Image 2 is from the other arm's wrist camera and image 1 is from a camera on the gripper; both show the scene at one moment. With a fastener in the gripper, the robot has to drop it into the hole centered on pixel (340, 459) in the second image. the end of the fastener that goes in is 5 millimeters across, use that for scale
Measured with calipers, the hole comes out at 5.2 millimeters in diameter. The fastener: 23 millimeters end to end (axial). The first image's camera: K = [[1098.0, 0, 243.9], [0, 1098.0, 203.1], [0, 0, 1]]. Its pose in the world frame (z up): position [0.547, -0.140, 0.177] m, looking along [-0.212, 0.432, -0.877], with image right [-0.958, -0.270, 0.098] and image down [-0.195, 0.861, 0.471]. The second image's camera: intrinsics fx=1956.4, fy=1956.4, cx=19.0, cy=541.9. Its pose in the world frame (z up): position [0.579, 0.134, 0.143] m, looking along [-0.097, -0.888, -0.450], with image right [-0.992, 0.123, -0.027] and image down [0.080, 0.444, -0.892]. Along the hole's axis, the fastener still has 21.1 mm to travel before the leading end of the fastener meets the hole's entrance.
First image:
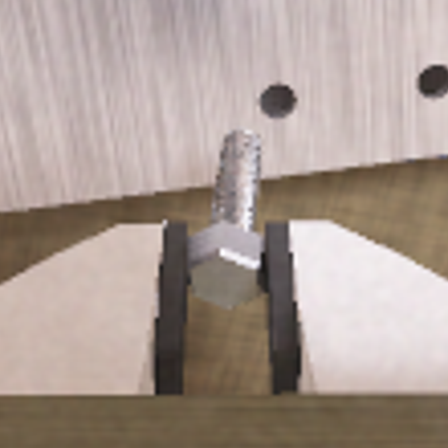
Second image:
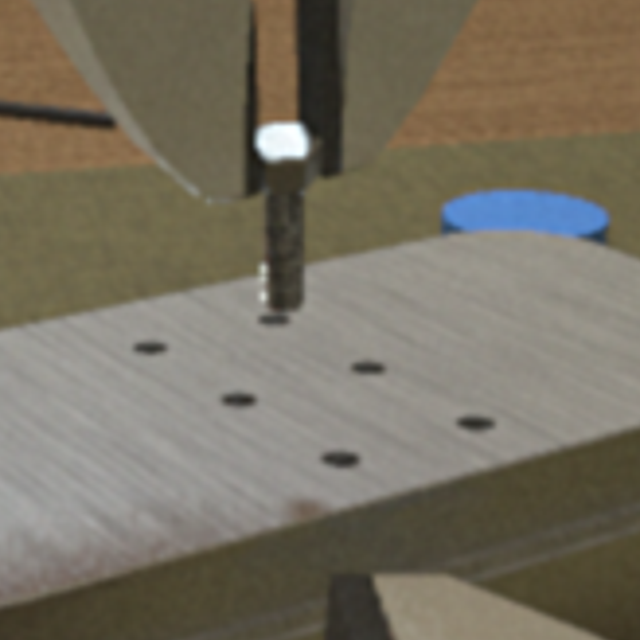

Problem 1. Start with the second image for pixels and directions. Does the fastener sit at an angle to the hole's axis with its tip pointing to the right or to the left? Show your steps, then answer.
Tip at [284, 303]
20 mm back along its center line: [283, 163]
If it were straight, that would be at [290, 143]
The difference has a component of 5.6 px to the left
At about 8.57 px/mm, that's 5.6 / 8.57 = 0.7 mm
Its tail end leans asin(0.7 / 20) = 2° that way, so its tip points to the right
Answer: right

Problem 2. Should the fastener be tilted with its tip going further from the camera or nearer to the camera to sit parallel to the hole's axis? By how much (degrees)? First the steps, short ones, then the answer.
If it were straight, the fastener would be seen about 70° from end-on
It's seen about 54° from end-on
Its tail end leans 70 - 54 = 16° nearer to the camera, so its tip points further from the camera
Answer: nearer, 16 degrees
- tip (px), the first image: [242, 144]
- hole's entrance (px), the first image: [277, 101]
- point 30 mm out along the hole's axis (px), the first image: [310, 204]
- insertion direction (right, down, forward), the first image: [-0.10, -0.47, 0.88]
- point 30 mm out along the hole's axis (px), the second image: [352, 233]
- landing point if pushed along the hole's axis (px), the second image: [279, 458]
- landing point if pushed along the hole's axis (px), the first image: [227, 78]

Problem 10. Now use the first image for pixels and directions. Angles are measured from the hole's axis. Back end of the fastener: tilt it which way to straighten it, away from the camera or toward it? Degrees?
Toward the camera, 10°

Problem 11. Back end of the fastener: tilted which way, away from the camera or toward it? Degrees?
Away from the camera, 10°
